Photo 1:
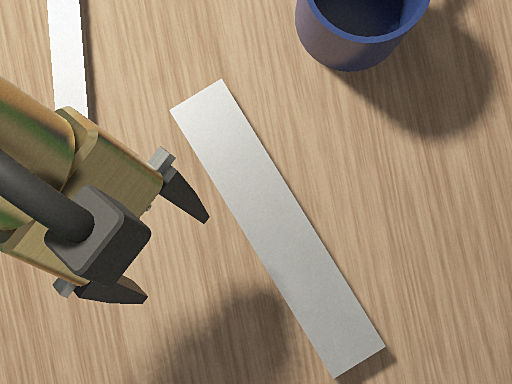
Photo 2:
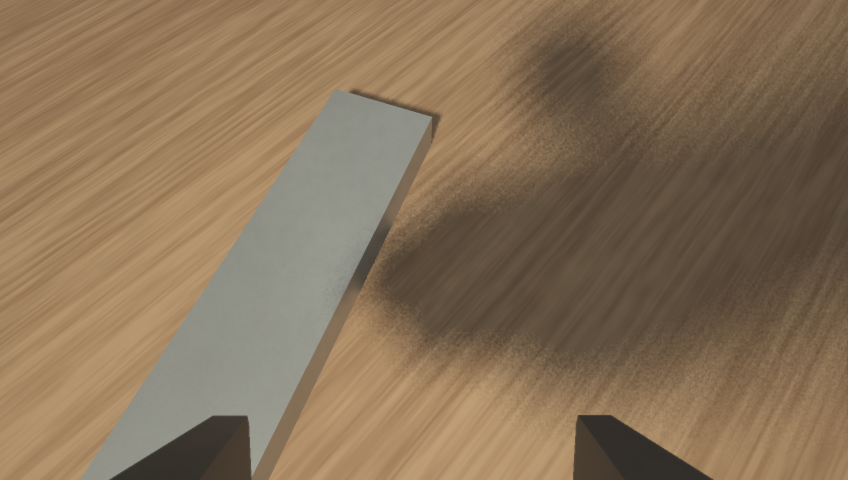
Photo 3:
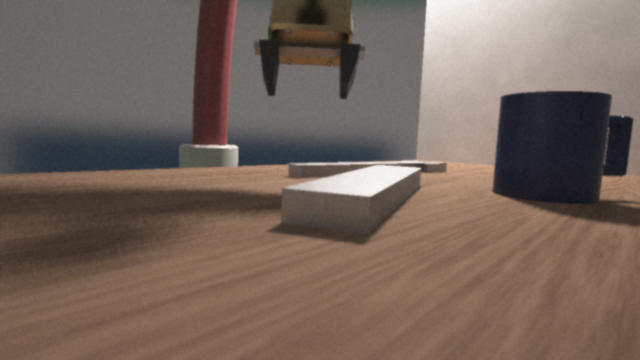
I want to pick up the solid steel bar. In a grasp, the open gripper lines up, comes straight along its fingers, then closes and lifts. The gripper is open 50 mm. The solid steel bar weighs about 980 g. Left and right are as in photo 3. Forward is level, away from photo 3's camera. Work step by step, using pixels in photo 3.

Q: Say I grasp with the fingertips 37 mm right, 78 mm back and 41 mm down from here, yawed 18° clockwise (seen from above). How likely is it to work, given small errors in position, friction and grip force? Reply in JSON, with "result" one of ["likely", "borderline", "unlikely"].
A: Open fingertips: [324, 146] and [411, 151]
Their height above the table: 33 mm
Way in: clear.
Between the pads: nothing. They close 16 mm short of it.
Answer: {"result": "unlikely"}
